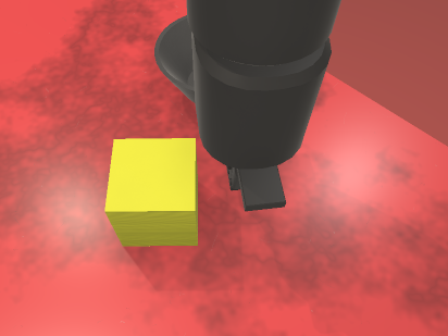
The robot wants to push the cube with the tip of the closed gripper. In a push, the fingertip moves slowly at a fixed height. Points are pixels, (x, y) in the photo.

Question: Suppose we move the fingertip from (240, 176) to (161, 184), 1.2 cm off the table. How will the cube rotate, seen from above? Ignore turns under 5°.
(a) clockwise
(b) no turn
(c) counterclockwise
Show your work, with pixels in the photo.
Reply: In the photo, it goes mostly left.
The center of mass is at (157, 194). Projected to the push's height, it's at (159, 204).
The push's line passes above the center of mass.
Pushing left, above the center of mass, turns it counterclockwise.
Answer: c
